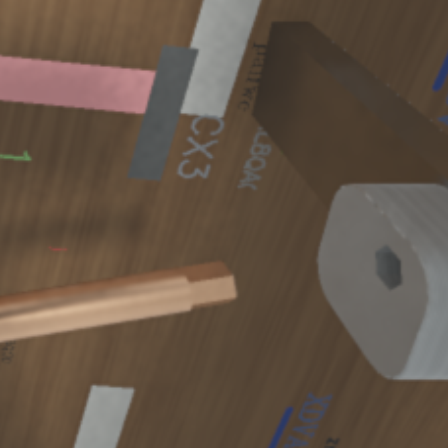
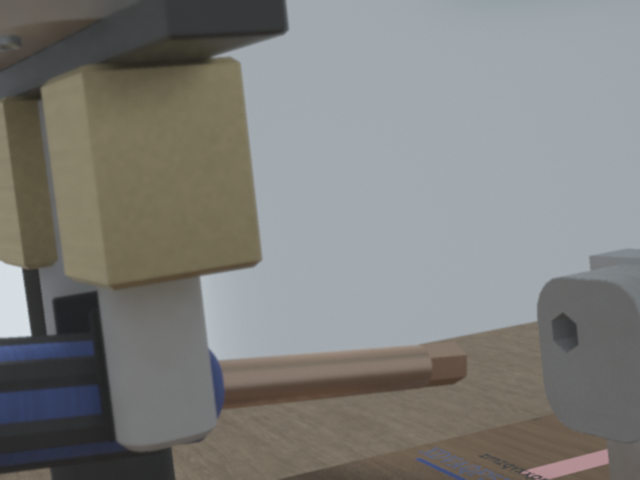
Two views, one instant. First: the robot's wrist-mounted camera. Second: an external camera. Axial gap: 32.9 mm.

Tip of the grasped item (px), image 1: (227, 281)
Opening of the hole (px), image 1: (388, 267)
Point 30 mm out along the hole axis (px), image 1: (244, 267)
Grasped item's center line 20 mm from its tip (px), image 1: (136, 296)
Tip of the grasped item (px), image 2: (456, 363)
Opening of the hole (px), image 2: (564, 332)
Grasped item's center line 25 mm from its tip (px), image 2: (357, 372)
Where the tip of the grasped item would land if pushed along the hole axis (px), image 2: (576, 334)
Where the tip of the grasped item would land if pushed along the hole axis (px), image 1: (383, 281)
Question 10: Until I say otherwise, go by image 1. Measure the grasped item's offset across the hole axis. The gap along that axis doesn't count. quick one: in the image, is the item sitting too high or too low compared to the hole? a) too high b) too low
b
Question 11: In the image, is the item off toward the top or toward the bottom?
Bottom
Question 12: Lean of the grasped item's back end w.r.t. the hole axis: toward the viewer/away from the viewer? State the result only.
Toward
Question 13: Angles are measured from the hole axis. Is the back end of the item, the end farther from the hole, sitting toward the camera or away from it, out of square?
Toward the camera
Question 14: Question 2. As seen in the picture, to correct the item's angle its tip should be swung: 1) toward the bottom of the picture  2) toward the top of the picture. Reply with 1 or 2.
1
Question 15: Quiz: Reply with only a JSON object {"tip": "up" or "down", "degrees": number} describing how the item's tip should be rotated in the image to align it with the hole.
{"tip": "down", "degrees": 8.4}
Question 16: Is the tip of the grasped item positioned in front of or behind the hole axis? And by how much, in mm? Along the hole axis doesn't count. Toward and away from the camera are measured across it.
Behind, 3 mm
